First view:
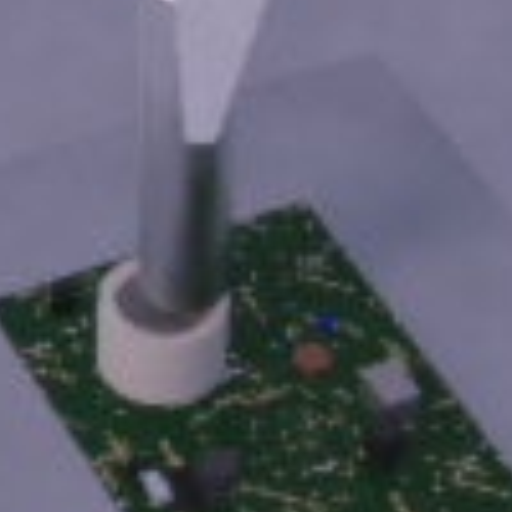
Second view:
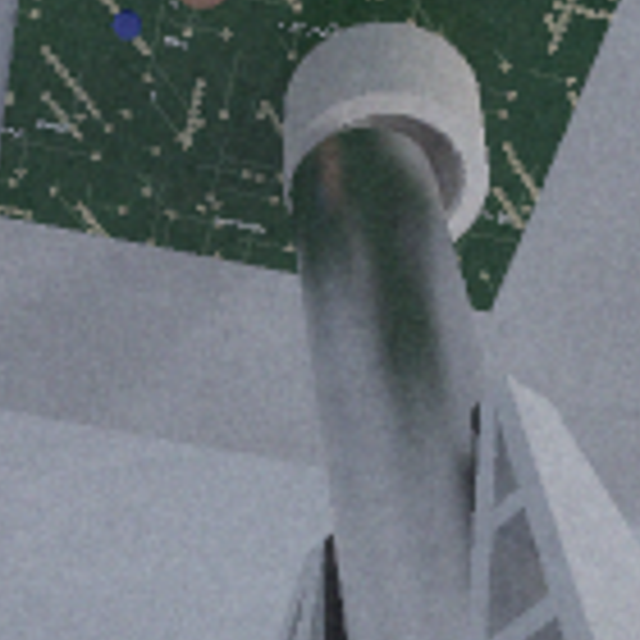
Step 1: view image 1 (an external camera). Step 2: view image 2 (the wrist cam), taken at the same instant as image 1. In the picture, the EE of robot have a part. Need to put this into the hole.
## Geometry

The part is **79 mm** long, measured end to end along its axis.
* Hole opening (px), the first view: (164, 298)
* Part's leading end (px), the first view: (184, 278)
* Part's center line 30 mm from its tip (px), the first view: (186, 166)
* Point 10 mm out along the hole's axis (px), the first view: (166, 258)
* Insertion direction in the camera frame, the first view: [-0.06, 0.66, 0.74]
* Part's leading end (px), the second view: (362, 192)
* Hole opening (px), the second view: (385, 182)
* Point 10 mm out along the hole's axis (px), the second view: (387, 233)
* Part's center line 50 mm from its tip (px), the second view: (421, 487)
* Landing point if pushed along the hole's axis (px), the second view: (361, 168)
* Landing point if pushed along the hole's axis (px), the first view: (183, 298)
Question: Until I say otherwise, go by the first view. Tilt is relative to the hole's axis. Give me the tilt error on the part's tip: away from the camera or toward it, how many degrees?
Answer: Away from the camera, 6°
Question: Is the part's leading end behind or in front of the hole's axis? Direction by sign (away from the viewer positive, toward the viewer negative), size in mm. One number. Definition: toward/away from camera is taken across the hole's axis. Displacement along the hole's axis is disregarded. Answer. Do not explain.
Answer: 0.4
